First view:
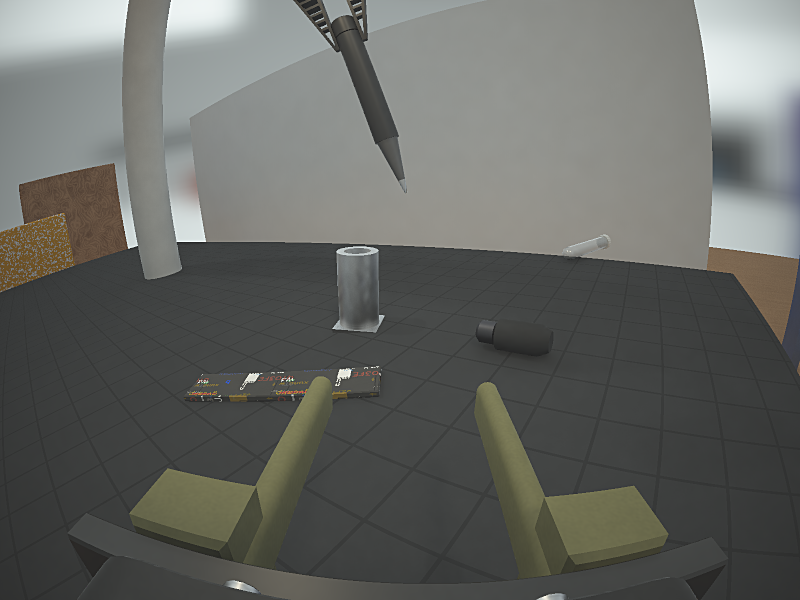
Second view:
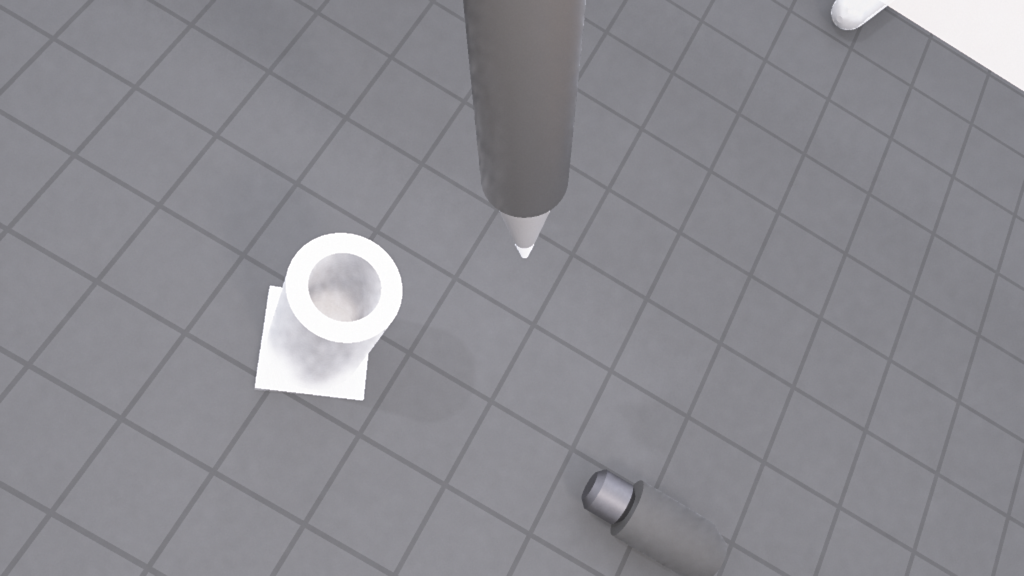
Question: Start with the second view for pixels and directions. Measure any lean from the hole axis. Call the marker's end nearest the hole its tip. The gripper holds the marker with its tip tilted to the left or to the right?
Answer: The tip is tilted to the right.
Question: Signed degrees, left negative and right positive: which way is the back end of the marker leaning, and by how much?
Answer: -20°
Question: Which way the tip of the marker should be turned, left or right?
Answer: It should be turned to the left.
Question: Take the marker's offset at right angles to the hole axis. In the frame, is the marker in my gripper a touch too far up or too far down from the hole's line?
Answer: down
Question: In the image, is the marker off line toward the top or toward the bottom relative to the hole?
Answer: Toward the bottom
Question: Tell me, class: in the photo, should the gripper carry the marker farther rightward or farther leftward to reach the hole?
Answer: It should carry it farther leftward.
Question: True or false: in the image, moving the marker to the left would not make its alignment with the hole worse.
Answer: True
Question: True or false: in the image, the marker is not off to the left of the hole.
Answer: True
